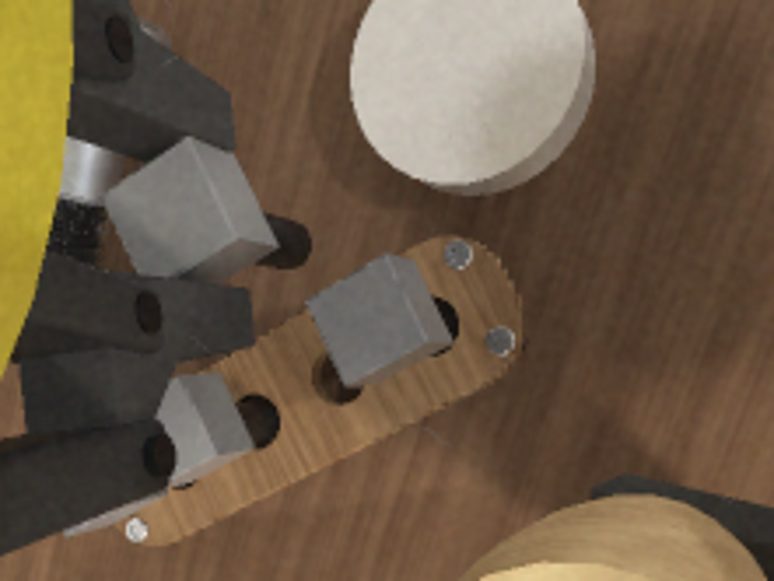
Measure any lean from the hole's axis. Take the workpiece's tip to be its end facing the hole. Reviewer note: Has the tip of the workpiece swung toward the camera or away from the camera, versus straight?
The tip has swung 3° away from the camera.
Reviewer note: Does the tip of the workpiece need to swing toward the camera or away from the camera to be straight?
The tip needs to swing 3° toward the camera.
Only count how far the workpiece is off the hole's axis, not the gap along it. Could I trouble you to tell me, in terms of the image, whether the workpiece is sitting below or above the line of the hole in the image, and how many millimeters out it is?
Above, 21.7 mm
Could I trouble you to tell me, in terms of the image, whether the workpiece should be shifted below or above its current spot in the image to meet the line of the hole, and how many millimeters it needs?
Below, 21.7 mm
